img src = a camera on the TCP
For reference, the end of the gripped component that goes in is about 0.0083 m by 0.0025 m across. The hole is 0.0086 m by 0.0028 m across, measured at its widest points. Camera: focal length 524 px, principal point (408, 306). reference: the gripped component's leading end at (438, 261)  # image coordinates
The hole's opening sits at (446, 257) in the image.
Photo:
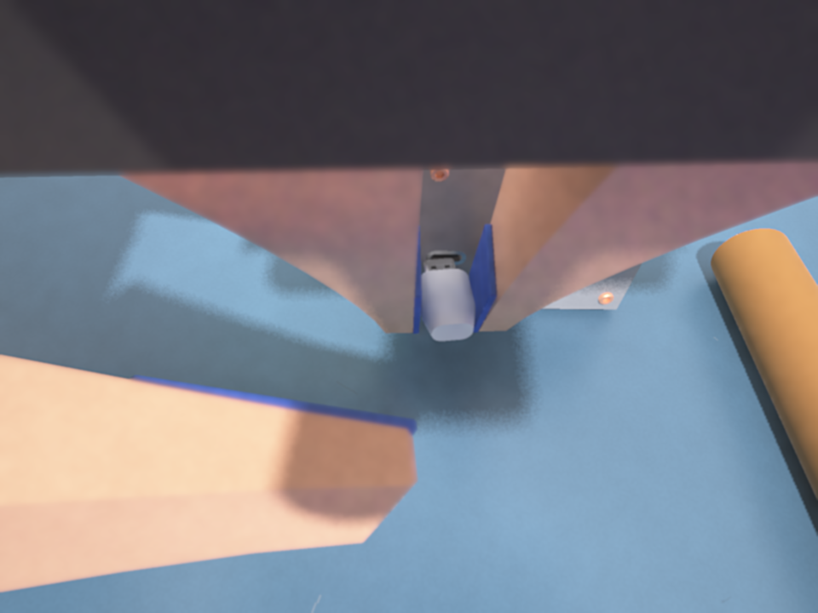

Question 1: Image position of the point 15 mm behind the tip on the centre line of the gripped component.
(446, 303)
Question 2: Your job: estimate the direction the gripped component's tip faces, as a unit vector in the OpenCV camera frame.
[-0.10, -0.75, 0.65]
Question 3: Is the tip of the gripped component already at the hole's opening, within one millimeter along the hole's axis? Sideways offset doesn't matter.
Yes
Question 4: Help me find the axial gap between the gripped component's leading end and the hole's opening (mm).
0.4 mm
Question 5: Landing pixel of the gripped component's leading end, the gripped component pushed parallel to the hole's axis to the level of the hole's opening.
(438, 260)
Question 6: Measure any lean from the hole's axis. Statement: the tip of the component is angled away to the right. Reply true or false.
false
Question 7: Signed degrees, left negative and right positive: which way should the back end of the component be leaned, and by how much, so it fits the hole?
-3°
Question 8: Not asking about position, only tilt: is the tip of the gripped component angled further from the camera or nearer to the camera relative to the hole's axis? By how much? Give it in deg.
Nearer, 1 deg
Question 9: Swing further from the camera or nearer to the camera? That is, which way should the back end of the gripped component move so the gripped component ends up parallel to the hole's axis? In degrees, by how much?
Nearer, 1 deg
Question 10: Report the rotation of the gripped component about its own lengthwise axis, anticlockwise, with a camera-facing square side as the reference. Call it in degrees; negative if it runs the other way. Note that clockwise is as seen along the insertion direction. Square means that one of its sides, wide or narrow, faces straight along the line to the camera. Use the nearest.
-10
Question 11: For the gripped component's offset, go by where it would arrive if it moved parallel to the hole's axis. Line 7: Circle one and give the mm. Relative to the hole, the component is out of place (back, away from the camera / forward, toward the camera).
Back, away from the camera, 0.7 mm
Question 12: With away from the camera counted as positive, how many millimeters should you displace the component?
-0.7 mm
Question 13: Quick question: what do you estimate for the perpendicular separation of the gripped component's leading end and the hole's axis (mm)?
2.3 mm
